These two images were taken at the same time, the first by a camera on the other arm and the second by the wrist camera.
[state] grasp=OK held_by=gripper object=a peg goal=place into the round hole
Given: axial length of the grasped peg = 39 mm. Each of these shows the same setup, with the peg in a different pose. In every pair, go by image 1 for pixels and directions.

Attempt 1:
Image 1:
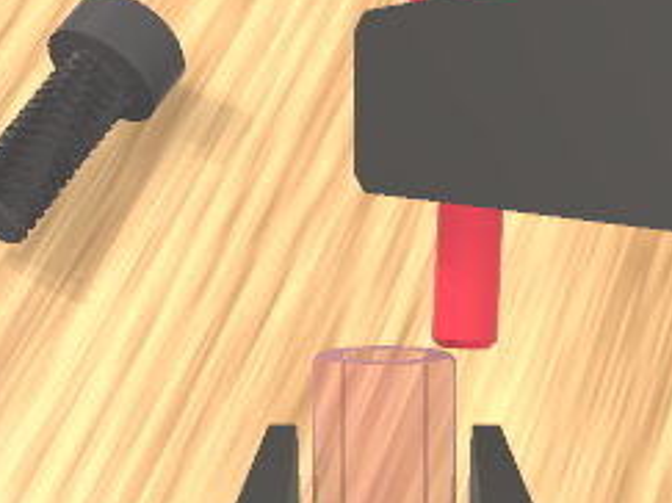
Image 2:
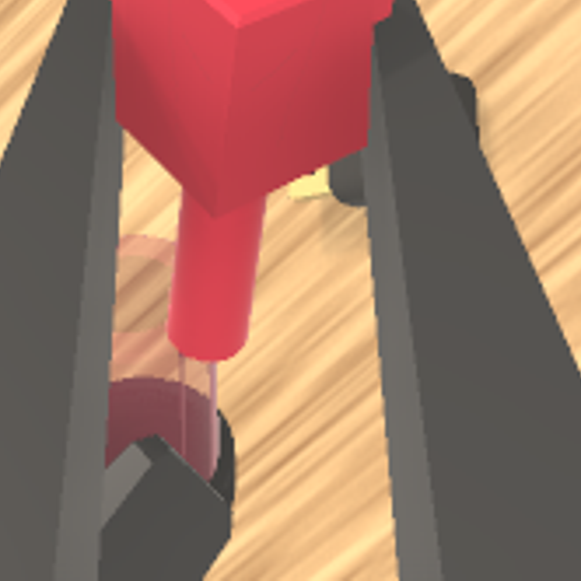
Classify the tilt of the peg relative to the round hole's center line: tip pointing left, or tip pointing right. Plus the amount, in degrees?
left, 3°
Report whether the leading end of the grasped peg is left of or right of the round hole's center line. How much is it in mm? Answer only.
right, 7.8 mm
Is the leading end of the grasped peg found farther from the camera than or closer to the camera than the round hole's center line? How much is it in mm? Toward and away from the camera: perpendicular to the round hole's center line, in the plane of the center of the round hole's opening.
farther, 2.1 mm
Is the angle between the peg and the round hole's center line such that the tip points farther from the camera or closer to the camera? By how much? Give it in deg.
closer, 5°
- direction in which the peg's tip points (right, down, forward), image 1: [-0.05, 1.00, -0.04]

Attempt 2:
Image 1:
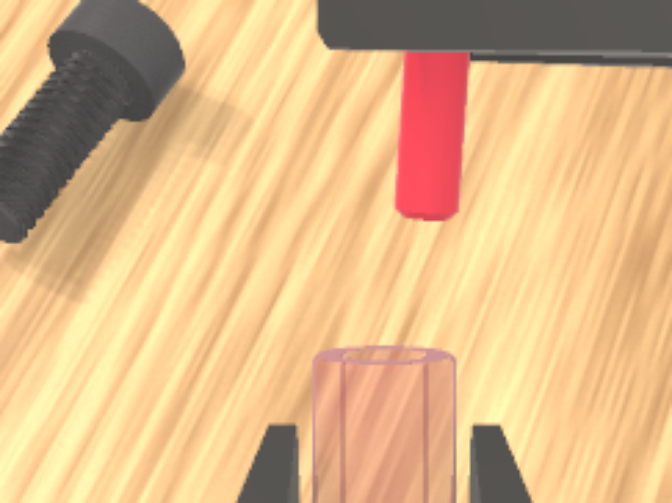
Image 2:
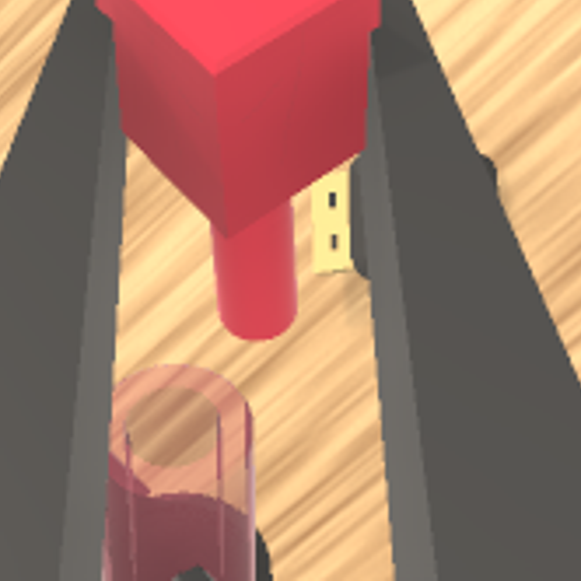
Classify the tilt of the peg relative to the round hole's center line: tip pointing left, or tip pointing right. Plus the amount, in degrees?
left, 4°
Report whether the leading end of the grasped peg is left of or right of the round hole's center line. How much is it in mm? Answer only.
right, 4.1 mm
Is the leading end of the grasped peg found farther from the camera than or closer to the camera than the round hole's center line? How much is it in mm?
farther, 6.2 mm
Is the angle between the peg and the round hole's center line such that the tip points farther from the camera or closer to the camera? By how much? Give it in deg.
farther, 6°
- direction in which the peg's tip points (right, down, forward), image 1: [-0.06, 0.99, 0.15]

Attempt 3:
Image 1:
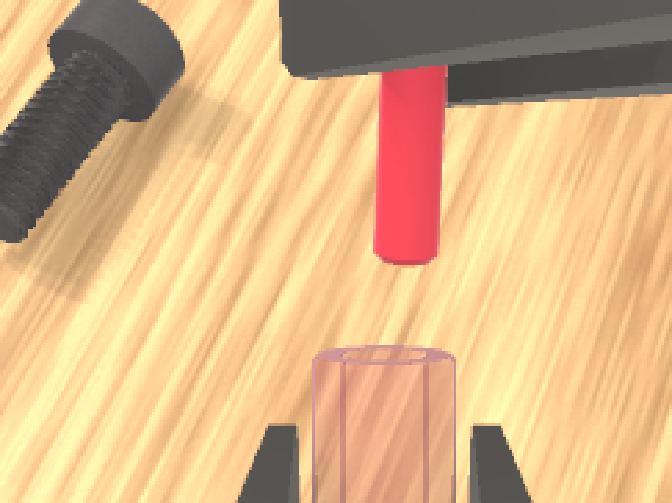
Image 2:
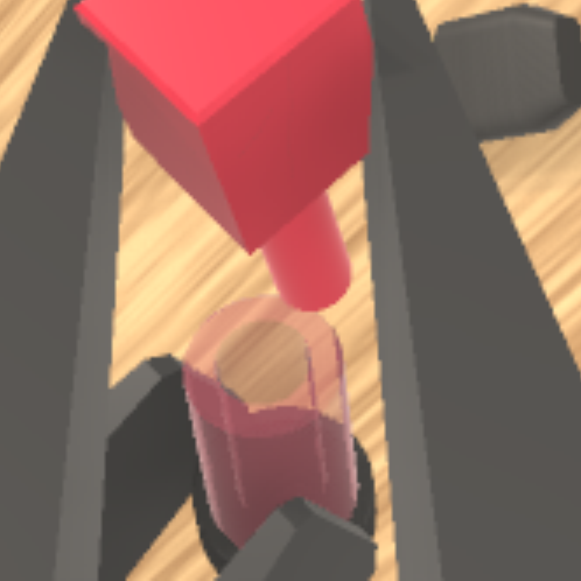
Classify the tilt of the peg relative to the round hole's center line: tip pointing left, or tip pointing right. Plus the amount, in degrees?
left, 2°
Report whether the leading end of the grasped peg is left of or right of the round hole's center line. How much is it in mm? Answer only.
right, 2.1 mm
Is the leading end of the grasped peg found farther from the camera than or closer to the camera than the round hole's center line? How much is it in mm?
farther, 5.1 mm
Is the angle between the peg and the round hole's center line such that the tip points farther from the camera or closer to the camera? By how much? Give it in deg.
farther, 10°
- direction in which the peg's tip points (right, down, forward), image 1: [-0.04, 0.98, 0.22]

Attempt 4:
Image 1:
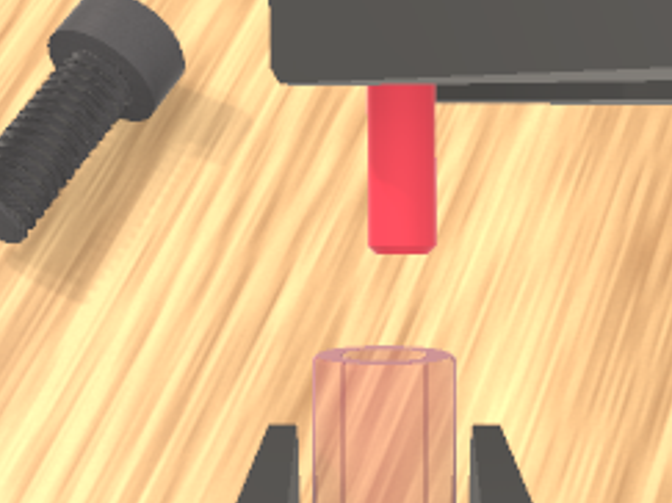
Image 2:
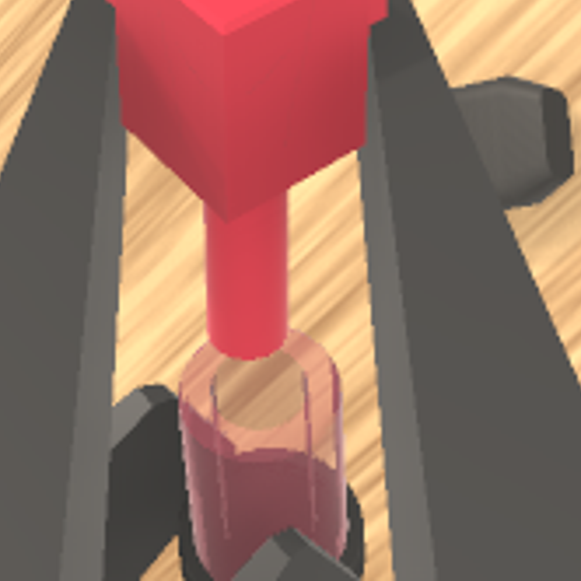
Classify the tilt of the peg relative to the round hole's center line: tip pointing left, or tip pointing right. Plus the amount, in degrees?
0°
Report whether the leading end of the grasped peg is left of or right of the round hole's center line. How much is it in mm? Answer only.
right, 1.7 mm
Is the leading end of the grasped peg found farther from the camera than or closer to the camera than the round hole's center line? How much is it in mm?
closer, 1.9 mm
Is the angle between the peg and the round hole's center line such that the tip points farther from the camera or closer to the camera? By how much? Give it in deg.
closer, 4°
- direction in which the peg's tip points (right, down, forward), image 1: [0.01, 1.00, -0.01]
